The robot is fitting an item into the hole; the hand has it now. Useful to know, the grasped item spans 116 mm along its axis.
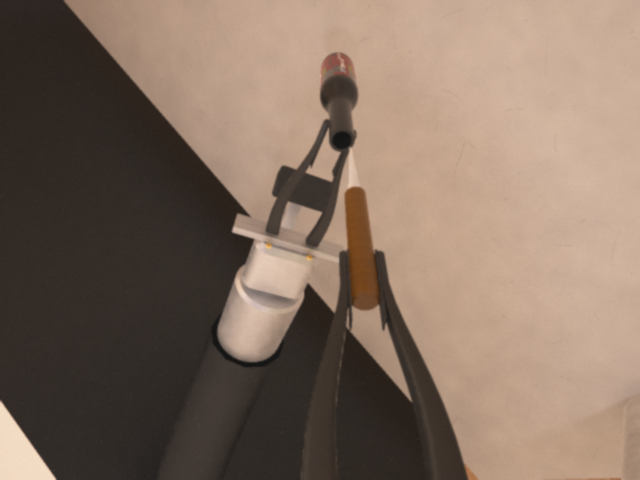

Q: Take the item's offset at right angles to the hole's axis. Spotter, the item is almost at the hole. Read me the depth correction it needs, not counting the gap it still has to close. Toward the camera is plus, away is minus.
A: +1.7 mm
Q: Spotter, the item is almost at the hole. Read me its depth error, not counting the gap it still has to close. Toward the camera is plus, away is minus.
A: -1.7 mm
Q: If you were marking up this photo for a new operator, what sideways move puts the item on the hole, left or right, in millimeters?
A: Left, 4.8 mm
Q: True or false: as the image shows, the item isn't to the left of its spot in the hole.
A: True
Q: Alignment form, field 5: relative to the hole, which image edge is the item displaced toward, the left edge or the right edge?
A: Right edge
